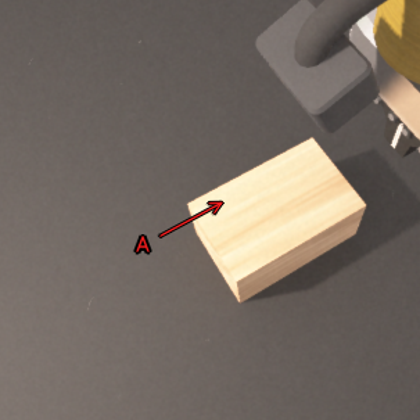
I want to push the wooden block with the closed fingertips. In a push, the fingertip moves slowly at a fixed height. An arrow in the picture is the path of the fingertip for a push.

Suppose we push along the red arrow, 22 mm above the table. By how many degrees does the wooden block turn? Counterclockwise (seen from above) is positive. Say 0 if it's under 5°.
-7
